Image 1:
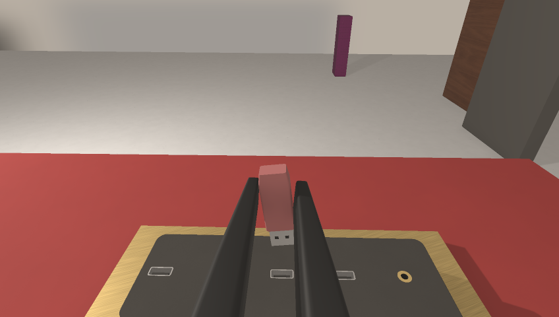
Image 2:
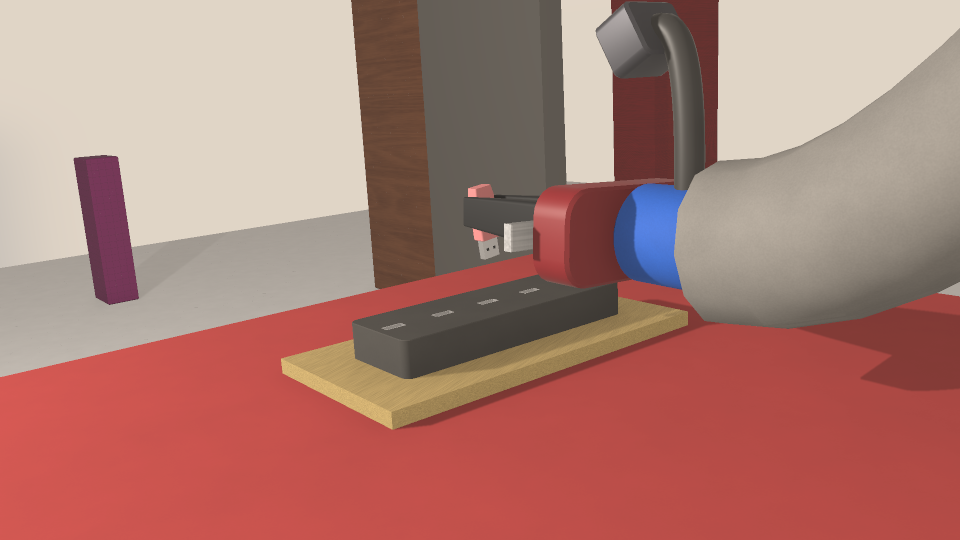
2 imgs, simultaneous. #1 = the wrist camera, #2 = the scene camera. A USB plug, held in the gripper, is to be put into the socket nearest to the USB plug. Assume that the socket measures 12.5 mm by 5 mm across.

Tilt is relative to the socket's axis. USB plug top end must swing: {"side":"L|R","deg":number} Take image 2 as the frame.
{"side":"R","deg":5.7}

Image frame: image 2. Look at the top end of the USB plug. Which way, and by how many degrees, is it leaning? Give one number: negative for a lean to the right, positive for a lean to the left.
+5.7°

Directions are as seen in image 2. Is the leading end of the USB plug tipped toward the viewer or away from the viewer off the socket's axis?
away

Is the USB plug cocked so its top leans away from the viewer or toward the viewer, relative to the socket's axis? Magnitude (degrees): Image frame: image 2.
3.9° toward

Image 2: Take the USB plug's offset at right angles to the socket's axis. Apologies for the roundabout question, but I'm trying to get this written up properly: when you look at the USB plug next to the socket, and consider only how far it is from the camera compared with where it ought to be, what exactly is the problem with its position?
It's too close to the camera

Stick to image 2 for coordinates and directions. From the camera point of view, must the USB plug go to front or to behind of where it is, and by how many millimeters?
To behind, 2.9 mm
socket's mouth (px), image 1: (281, 273)
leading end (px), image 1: (283, 242)
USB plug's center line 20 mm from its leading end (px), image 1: (278, 212)
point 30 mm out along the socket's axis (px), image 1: (282, 235)
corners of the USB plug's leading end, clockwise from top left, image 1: (271, 239), (294, 238), (294, 244), (271, 246)
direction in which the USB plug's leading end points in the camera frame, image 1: [0.11, 0.87, 0.48]
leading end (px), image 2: (490, 256)
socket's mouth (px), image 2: (487, 301)
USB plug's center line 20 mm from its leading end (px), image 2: (485, 225)
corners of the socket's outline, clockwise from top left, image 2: (477, 303), (492, 299), (497, 300), (482, 304)
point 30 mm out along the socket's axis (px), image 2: (485, 255)
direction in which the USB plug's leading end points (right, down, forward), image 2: [0.15, 0.95, 0.28]
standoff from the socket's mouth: 29.5 mm
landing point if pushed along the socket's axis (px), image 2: (492, 302)
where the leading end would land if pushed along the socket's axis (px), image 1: (282, 279)
